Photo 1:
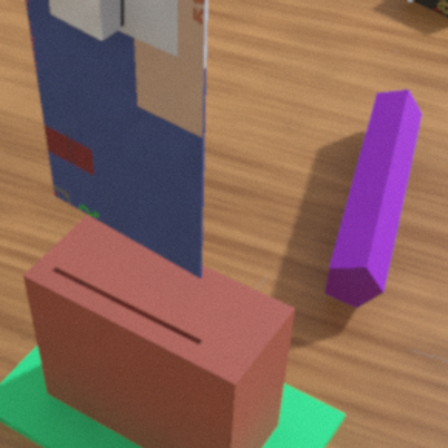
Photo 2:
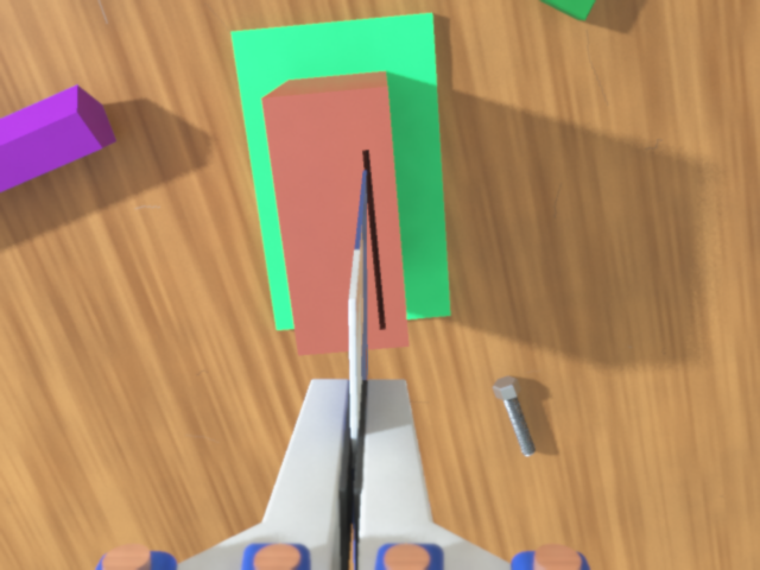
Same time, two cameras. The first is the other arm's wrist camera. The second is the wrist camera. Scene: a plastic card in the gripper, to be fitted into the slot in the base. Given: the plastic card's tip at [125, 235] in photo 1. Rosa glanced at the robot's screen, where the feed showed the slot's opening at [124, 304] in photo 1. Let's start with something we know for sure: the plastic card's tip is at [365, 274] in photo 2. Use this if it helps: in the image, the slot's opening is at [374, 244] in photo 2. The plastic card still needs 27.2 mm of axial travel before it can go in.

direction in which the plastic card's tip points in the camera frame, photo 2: [-0.01, -0.35, 0.94]
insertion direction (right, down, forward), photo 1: [0.02, 0.62, 0.79]
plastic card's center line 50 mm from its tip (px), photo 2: [360, 361]
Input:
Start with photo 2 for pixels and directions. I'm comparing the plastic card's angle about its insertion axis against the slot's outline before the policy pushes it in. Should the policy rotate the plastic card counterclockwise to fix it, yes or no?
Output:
Yes.
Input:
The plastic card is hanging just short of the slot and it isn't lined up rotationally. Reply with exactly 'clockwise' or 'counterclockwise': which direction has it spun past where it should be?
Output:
clockwise
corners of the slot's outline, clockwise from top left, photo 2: [362, 151], [369, 150], [386, 328], [379, 329]
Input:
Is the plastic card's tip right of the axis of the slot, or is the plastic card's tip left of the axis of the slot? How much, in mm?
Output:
left, 2.2 mm
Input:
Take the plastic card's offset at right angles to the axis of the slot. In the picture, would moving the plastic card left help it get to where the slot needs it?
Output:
No
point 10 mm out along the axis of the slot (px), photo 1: [122, 281]
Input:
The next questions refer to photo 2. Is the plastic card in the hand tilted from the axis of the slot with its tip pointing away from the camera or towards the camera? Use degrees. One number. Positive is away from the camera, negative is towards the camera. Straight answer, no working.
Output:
0.0
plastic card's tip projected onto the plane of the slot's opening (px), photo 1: [129, 300]
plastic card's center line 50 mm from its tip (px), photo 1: [114, 81]
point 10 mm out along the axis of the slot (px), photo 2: [374, 254]
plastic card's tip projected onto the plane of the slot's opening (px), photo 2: [367, 243]
